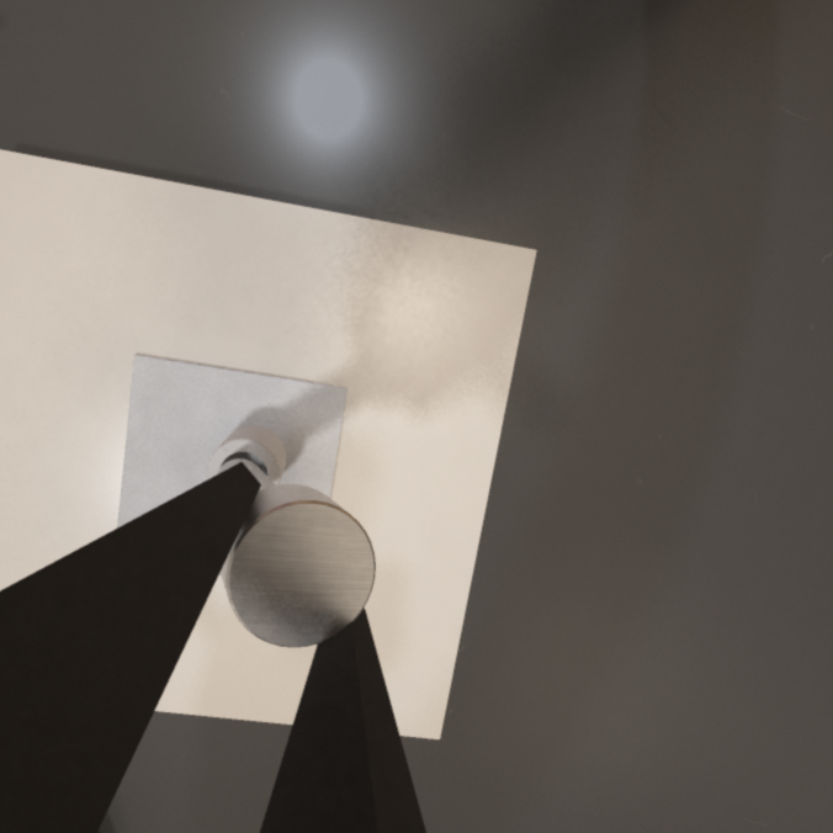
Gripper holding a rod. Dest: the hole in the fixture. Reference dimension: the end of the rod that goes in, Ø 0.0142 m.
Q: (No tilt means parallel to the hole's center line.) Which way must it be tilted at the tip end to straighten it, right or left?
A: right
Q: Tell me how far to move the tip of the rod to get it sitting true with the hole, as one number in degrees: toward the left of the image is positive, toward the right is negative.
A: -14.4°
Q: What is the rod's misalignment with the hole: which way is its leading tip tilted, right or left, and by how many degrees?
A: Left, 14.4 degrees
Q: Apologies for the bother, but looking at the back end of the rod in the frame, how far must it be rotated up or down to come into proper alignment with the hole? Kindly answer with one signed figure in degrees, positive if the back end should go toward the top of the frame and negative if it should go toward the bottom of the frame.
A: -2.6°
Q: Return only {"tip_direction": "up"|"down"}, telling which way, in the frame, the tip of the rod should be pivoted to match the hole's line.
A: {"tip_direction": "up"}
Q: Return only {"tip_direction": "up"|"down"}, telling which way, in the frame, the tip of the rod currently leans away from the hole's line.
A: {"tip_direction": "down"}
